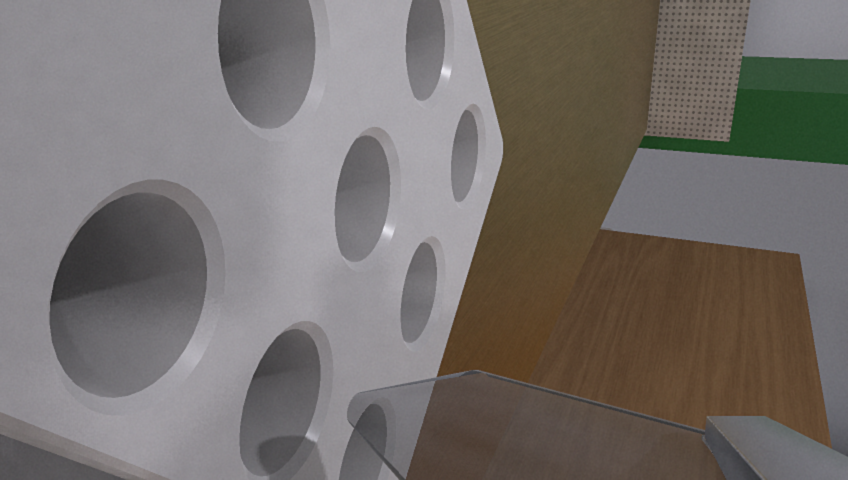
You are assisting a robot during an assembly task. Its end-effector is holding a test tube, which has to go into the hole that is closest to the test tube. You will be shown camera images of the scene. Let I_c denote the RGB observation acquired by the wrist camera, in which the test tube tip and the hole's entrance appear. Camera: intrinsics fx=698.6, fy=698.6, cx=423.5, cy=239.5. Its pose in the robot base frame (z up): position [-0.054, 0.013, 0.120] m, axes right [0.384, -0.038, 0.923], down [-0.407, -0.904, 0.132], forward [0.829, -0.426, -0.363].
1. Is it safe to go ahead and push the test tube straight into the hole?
Not yet. Swing the test tube's rear end 4° up in the image and 12° farther from the camera, pivoting on its leading end. Move the test tube 0.21 cm down in the image and 0.26 cm closer to the camera. Then slide it straight in.
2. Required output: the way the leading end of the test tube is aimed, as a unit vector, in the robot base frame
[0.19, -0.09, -0.98]
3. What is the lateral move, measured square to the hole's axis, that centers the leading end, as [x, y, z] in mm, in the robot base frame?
[-3.3, 0.2, 0.0]
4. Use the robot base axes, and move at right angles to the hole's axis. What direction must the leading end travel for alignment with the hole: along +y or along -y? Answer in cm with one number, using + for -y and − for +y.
-0.02
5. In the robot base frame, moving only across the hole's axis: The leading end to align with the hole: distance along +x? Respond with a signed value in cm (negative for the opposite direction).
-0.33
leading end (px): [357, 408]
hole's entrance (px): [291, 403]
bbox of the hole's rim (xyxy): [246, 330, 328, 478]
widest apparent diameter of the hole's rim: 153 px
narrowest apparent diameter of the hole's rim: 72 px
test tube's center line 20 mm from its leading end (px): [444, 437]
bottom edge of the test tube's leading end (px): [352, 425]
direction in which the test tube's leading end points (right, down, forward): [-0.82, -0.13, 0.55]
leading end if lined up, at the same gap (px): [349, 418]
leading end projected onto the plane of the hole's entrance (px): [300, 394]
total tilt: 12°
